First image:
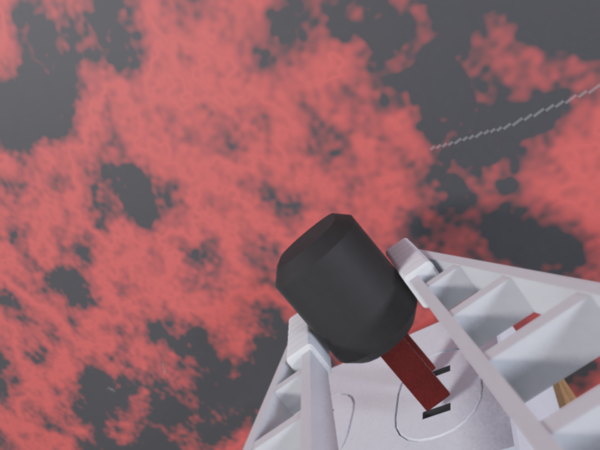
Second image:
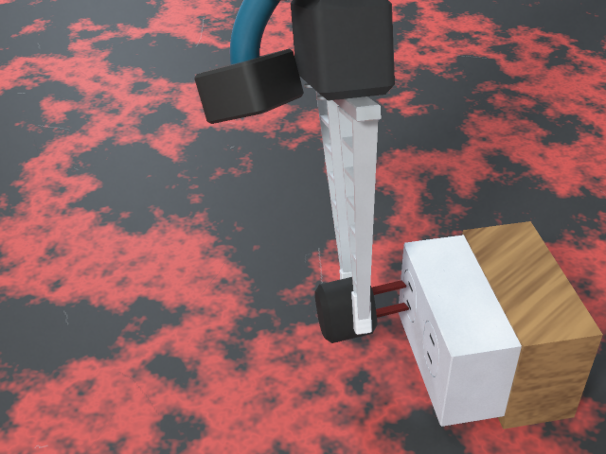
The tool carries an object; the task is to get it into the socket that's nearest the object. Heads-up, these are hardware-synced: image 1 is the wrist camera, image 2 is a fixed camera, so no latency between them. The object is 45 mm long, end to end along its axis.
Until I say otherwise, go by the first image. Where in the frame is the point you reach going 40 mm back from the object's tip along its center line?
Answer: (321, 256)
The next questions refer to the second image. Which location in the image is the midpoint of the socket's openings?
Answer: (409, 295)
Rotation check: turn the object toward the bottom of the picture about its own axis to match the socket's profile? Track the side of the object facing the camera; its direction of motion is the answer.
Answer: yes
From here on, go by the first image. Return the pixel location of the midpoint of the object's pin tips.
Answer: (431, 387)
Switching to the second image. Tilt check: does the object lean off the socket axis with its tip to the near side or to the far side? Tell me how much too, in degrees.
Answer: far side, 1°
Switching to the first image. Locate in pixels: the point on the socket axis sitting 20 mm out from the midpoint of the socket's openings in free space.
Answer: (388, 326)
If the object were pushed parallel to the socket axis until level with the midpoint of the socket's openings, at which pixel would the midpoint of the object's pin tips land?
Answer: (436, 394)
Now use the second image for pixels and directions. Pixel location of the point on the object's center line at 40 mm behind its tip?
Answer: (330, 312)
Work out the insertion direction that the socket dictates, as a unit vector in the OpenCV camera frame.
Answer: [0.98, -0.12, 0.13]
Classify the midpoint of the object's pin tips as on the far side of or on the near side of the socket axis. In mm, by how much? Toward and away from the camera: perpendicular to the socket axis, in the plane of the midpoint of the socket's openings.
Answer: near side, 0.9 mm
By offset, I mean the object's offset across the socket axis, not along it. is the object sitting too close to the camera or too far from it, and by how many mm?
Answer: too close to the camera, 0.9 mm
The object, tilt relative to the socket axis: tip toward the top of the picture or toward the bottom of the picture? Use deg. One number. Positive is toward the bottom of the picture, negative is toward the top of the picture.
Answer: -5
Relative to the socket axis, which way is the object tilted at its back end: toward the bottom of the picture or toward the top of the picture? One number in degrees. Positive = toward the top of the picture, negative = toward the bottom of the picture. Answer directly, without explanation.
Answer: -5
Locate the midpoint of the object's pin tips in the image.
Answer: (405, 294)
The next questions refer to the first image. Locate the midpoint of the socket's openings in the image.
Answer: (436, 390)
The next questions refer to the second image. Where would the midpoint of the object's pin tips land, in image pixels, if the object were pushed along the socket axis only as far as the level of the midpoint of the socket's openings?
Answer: (409, 294)
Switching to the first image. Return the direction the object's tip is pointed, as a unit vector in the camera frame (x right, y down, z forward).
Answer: [0.64, 0.76, 0.08]
